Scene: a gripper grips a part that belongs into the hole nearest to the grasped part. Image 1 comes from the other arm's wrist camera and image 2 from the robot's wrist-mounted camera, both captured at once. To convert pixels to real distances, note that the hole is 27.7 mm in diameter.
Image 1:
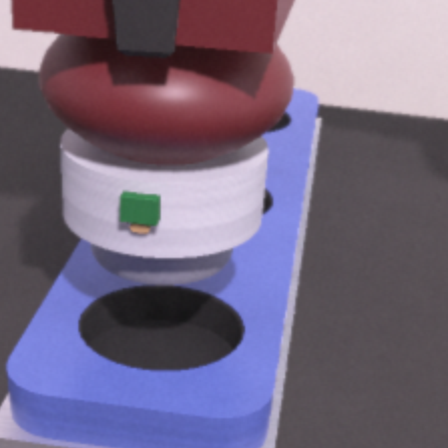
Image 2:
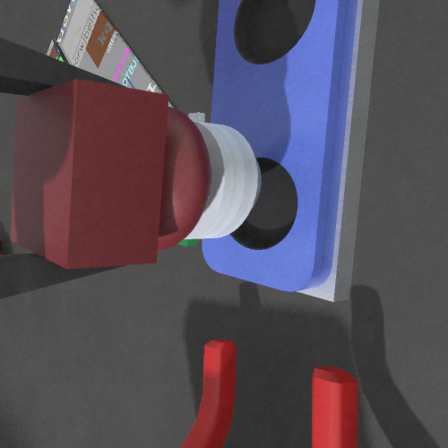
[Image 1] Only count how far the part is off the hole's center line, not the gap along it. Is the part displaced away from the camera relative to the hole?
Yes
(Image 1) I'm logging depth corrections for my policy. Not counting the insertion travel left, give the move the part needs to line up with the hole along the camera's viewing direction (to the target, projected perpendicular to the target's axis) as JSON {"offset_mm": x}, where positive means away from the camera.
{"offset_mm": -6}
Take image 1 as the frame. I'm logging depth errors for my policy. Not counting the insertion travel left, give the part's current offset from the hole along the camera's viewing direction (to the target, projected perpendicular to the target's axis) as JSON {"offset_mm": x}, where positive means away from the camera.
{"offset_mm": 6}
